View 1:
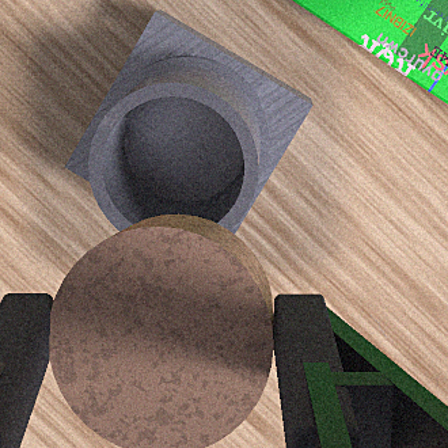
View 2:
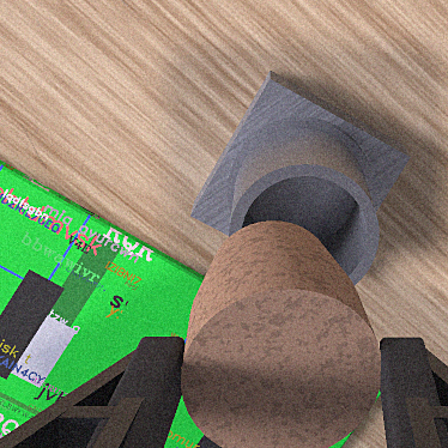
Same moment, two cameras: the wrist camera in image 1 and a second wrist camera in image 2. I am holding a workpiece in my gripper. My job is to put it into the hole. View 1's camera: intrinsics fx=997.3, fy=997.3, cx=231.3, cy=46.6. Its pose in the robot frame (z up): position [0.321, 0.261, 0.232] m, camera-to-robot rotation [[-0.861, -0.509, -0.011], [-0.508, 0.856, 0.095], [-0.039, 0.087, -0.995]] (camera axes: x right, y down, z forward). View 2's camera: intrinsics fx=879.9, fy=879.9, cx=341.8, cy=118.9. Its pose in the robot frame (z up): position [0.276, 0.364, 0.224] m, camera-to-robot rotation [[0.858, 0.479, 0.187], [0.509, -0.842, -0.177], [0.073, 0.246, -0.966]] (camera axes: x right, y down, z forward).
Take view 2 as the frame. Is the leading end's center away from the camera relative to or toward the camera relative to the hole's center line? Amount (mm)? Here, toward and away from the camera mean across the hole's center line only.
toward, 9.7 mm

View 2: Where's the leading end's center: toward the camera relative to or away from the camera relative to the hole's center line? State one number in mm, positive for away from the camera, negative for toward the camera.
-9.7

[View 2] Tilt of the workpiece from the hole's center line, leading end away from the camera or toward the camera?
toward

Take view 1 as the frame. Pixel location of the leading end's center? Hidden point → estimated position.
[192, 286]

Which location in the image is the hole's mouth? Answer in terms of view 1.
[173, 167]

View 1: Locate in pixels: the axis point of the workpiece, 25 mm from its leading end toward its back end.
[164, 333]

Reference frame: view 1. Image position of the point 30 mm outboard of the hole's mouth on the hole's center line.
[154, 205]

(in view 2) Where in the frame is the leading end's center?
[271, 275]

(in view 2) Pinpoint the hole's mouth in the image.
[304, 236]

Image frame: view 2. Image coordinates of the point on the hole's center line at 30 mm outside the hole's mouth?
[309, 297]

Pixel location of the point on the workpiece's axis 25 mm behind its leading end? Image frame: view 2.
[281, 363]

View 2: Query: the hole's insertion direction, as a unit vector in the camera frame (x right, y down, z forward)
[-0.07, -0.25, 0.97]

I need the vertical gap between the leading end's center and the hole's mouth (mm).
41.1 mm

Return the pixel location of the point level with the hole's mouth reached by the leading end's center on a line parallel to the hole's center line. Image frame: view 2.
[272, 195]

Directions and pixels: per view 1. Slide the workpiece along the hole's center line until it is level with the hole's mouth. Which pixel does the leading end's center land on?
[209, 216]
